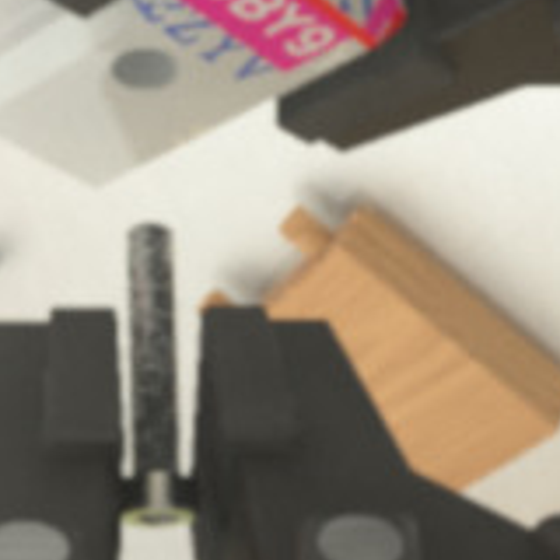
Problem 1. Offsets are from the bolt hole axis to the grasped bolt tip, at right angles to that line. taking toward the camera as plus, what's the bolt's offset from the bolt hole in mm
-9.3 mm

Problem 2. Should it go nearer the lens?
Yes

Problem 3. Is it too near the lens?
No
